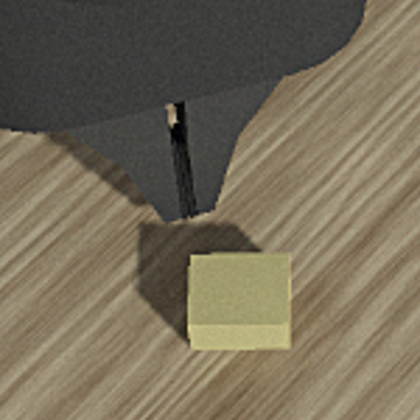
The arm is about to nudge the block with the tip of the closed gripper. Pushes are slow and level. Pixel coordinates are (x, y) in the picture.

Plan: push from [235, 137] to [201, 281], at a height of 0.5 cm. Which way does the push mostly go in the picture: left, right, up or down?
down

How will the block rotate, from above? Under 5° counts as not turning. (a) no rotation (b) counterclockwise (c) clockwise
b
